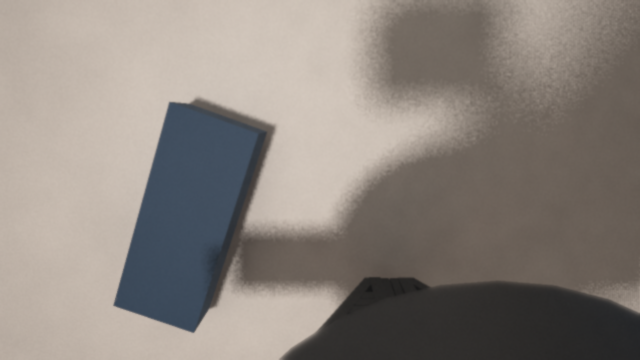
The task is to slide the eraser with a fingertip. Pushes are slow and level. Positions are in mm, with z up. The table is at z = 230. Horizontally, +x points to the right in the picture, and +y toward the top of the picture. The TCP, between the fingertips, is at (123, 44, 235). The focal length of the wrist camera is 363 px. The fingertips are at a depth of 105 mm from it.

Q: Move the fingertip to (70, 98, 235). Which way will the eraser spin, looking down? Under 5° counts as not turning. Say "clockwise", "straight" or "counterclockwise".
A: counterclockwise

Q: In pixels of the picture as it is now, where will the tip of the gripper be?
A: (196, 95)

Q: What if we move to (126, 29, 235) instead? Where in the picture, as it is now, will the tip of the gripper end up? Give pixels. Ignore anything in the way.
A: (397, 333)
